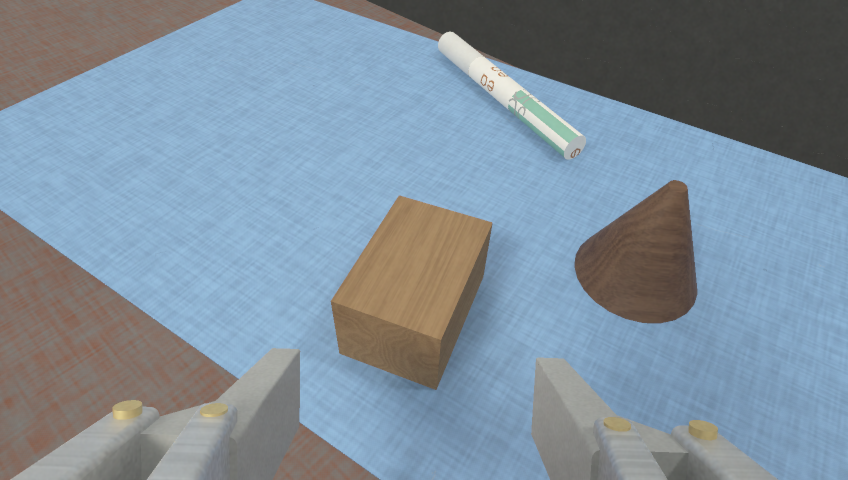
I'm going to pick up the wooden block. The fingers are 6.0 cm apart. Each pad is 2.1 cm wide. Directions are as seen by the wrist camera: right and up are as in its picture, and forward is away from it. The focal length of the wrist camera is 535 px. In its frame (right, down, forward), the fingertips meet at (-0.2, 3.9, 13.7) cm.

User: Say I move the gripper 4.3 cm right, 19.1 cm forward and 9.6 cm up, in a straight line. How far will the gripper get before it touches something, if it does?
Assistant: About 6.6 cm

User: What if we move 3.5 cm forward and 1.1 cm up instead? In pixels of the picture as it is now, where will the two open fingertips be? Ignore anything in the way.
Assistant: (324, 323) and (511, 330)

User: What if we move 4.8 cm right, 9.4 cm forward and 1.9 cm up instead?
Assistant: (460, 283) and (599, 288)

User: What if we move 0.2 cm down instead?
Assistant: (301, 398) and (535, 406)

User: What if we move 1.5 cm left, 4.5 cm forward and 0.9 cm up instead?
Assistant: (286, 326) and (462, 333)

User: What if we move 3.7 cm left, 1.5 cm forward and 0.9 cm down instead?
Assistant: (183, 406) and (394, 413)

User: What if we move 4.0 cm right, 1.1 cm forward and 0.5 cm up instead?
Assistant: (452, 358) and (667, 366)
